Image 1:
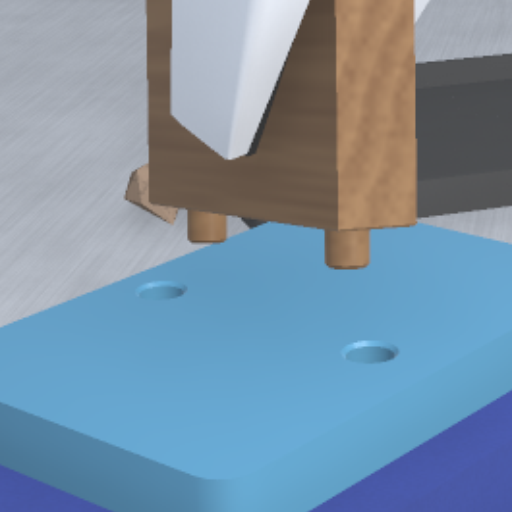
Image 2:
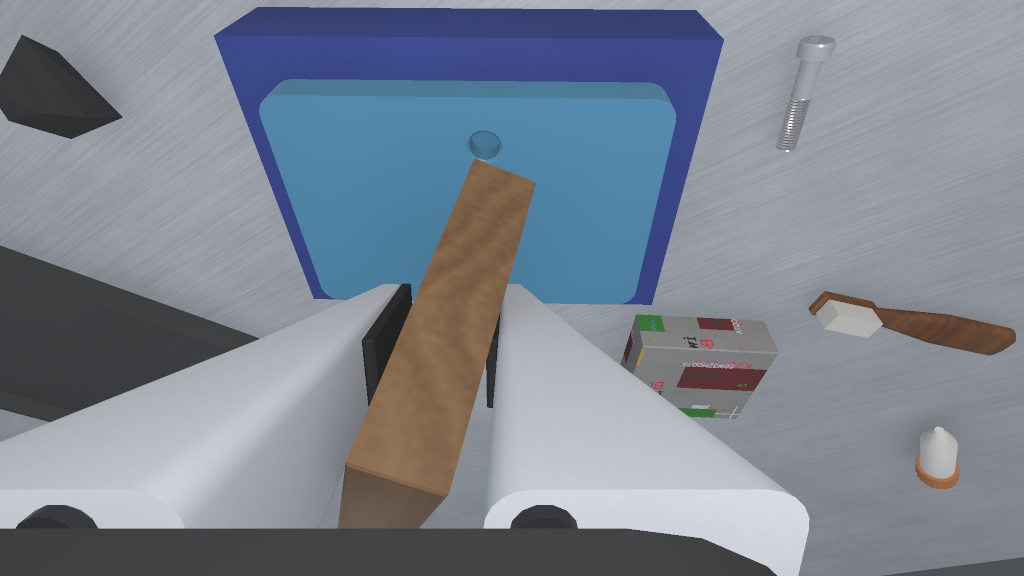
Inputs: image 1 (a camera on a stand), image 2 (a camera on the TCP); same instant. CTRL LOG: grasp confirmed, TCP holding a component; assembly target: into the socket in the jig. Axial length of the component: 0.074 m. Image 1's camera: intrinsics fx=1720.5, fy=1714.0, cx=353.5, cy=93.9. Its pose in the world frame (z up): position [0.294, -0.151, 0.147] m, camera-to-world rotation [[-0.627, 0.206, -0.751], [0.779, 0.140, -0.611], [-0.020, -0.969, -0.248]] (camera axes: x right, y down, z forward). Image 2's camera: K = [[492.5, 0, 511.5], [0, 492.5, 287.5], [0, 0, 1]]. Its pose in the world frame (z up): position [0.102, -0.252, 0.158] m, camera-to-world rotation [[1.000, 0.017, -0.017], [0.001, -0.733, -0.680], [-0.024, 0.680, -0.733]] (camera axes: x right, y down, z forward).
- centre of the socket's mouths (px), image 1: (260, 319)
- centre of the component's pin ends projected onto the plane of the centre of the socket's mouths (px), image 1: (274, 317)
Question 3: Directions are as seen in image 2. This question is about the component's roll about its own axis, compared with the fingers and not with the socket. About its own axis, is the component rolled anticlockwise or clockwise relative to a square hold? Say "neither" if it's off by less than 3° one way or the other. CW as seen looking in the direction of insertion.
clockwise
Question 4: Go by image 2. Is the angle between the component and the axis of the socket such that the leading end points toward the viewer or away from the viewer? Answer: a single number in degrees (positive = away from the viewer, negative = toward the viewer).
-9
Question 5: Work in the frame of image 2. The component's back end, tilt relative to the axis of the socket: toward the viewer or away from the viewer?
away
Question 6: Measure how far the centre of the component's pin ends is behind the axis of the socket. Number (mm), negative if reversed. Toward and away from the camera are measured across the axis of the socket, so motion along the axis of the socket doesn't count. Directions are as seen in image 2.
-1.1
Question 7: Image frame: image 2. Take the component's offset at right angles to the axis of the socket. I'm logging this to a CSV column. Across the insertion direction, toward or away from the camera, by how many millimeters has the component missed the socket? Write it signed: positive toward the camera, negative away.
1.1
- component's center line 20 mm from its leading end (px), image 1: (271, 135)
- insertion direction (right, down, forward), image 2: [0.02, -0.68, 0.73]
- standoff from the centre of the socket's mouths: 11.5 mm
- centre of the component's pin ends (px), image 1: (272, 253)
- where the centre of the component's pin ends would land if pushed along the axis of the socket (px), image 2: (480, 217)
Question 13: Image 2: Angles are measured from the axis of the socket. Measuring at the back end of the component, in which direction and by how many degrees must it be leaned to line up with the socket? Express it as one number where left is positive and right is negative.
-9°
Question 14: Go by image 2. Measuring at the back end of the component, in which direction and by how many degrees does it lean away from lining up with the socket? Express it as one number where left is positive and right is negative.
+9°
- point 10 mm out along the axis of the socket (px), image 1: (258, 264)
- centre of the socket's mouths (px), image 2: (487, 221)
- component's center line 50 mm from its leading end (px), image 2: (419, 405)
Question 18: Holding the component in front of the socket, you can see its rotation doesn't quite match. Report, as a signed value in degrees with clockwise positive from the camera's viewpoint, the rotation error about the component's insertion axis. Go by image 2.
+19 degrees
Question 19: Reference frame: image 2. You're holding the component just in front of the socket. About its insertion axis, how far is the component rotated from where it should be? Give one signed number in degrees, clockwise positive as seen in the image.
+19°
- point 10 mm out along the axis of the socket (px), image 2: (485, 242)
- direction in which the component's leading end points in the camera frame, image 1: [0.01, 1.00, 0.02]
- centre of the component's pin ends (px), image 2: (477, 241)
